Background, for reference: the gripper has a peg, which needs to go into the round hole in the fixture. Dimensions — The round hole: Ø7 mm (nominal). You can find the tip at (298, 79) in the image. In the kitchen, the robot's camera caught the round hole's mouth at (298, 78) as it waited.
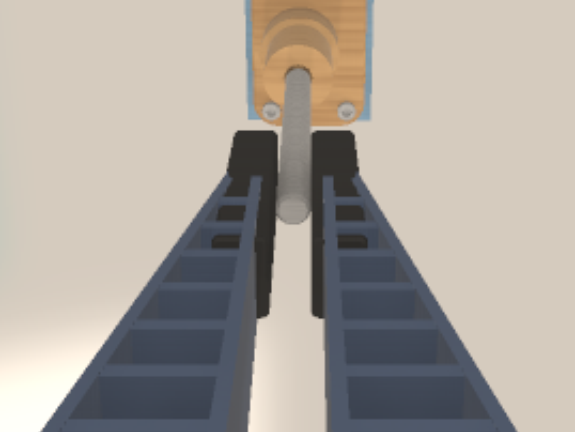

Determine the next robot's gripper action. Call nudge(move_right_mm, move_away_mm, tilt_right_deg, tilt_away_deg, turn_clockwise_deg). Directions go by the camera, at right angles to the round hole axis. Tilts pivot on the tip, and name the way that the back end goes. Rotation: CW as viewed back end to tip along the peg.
nudge(0.0, -0.2, 0, 0, 0)

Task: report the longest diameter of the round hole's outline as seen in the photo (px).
27 px

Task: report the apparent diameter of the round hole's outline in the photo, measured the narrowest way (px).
25 px

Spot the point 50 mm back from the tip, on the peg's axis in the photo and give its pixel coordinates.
(294, 162)

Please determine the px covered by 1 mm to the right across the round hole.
3.8

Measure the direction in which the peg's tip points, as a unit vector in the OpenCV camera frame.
[0.00, -0.31, 0.95]

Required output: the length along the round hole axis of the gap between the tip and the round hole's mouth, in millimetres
1 mm

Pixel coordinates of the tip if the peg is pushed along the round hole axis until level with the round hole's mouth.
(298, 79)

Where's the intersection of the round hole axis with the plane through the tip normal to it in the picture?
(298, 79)
